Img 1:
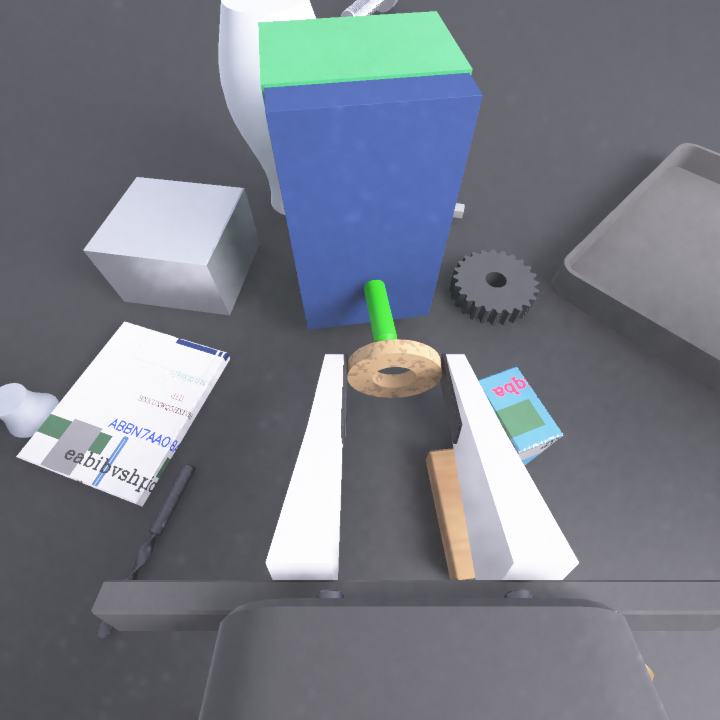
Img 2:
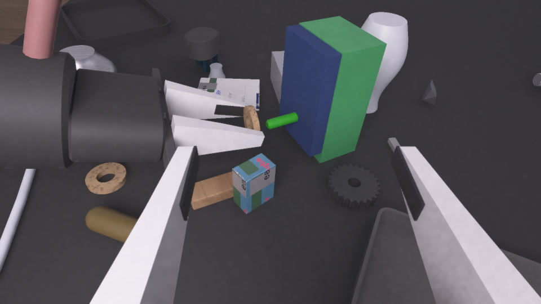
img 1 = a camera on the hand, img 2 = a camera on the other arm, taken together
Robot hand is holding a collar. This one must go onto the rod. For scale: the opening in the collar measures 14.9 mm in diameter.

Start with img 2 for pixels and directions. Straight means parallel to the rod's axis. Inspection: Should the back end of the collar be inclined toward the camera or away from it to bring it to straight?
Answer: The back end should be inclined 7° toward the camera.

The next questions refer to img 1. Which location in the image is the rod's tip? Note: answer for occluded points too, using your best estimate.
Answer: [386, 343]

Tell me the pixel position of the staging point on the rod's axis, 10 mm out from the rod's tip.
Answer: [391, 367]

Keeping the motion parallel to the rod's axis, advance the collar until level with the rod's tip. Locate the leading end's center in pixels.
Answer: [387, 336]

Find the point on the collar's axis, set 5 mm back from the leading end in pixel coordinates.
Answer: [394, 377]

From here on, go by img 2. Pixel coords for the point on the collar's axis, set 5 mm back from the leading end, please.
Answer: [248, 125]

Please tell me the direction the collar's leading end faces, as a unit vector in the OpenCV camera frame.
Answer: [0.94, -0.20, 0.26]

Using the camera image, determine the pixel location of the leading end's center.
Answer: [254, 124]

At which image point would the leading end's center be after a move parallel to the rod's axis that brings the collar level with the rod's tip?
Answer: [267, 120]

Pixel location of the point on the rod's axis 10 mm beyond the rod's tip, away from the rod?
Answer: [256, 128]

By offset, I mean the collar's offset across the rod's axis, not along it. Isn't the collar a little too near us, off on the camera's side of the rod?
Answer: Yes

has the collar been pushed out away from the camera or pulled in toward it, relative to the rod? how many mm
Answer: pulled in toward the camera, 3.2 mm

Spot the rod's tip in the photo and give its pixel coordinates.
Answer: [267, 125]

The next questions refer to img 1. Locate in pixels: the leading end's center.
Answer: [393, 364]

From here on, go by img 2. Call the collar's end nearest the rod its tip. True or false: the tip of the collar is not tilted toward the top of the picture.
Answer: True

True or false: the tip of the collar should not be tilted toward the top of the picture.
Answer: False

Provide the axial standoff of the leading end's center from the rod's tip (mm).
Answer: 11.7 mm

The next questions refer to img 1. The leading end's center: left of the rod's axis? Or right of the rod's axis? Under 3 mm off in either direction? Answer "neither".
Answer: neither

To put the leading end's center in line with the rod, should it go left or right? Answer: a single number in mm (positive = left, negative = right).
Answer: 0.9
